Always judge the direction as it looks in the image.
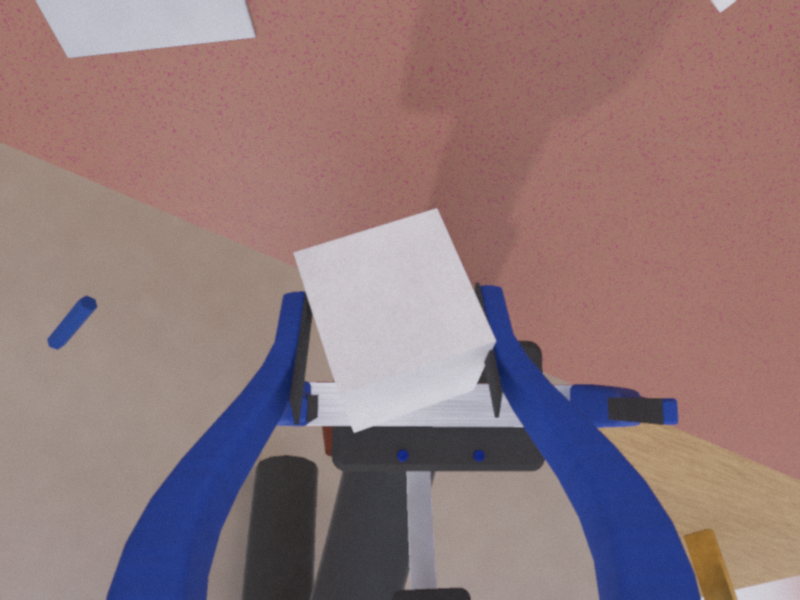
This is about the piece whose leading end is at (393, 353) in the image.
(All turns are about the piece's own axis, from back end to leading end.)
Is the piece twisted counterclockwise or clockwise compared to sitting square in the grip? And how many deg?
Counterclockwise, 18°
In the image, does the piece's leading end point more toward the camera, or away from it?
Away
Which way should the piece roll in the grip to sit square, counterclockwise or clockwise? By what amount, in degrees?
Clockwise, 18°
